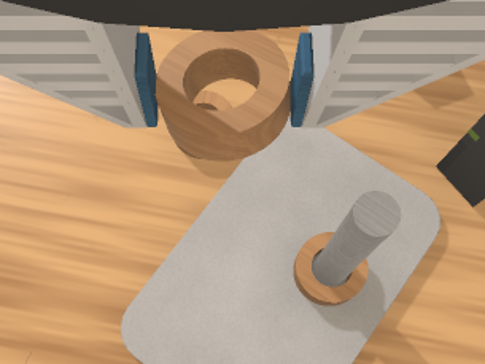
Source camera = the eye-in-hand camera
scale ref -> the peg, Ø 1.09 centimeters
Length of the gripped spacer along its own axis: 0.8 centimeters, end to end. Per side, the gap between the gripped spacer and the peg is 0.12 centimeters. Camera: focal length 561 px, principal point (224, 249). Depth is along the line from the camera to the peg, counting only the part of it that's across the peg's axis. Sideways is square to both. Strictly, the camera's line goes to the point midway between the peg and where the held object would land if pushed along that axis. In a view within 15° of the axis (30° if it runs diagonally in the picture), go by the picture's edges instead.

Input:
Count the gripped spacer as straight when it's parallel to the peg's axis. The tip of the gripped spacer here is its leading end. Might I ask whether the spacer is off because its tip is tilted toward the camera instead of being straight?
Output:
Yes
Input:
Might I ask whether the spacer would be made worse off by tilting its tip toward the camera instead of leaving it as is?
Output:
Yes
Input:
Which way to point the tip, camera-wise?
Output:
Away from the camera.
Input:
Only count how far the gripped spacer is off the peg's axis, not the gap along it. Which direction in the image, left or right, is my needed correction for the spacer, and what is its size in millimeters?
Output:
Right, 36 mm
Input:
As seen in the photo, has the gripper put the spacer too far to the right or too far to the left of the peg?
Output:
It has put it too far to the left.
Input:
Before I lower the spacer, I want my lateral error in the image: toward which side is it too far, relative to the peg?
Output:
The left.
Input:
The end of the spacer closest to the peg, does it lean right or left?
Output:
It leans right.
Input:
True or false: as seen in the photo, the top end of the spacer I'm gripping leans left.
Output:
True
